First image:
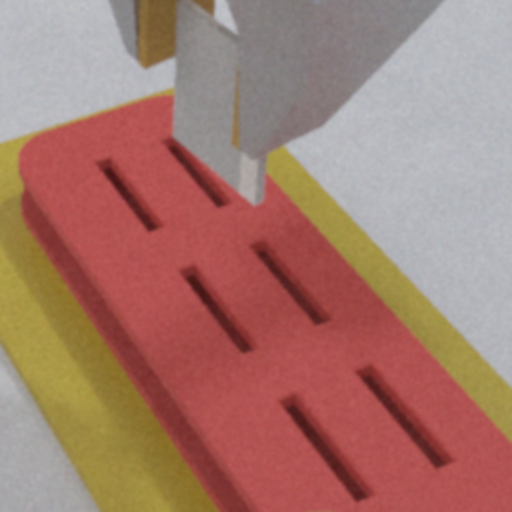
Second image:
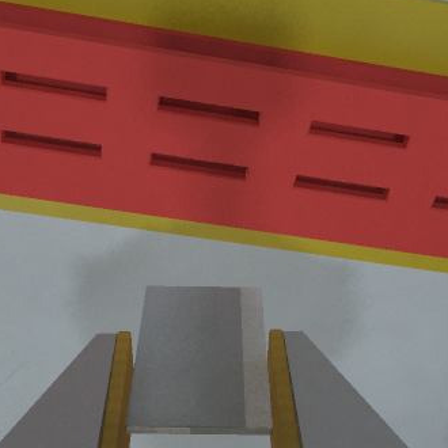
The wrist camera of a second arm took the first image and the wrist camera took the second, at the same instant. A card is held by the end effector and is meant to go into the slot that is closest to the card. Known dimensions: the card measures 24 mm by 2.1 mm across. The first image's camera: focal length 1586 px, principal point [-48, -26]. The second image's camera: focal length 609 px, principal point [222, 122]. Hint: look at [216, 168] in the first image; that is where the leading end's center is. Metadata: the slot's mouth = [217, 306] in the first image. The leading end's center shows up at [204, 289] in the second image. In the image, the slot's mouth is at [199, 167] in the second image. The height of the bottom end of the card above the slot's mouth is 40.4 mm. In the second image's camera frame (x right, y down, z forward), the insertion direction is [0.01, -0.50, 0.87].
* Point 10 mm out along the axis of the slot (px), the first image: [218, 270]
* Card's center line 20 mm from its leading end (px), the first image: [221, 83]
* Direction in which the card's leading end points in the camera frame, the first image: [0.05, 0.83, 0.55]
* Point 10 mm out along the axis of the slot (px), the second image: [197, 189]
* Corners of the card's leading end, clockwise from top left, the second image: [146, 285], [261, 286], [260, 294], [146, 292]
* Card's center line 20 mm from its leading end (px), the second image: [201, 369]
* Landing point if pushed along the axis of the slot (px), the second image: [209, 178]
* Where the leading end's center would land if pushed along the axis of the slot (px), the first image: [212, 322]

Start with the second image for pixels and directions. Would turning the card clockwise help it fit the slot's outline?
Yes.

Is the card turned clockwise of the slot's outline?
No.

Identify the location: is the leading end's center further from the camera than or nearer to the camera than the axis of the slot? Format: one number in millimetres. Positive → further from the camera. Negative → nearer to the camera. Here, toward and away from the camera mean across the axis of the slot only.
3.4

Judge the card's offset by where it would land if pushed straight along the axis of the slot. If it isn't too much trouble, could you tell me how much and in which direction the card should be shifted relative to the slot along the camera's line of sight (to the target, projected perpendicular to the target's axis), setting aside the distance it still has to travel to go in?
3.4 mm toward the camera

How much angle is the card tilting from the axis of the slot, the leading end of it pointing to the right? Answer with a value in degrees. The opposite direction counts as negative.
-1

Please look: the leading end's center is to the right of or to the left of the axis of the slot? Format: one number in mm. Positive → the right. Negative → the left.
3.0
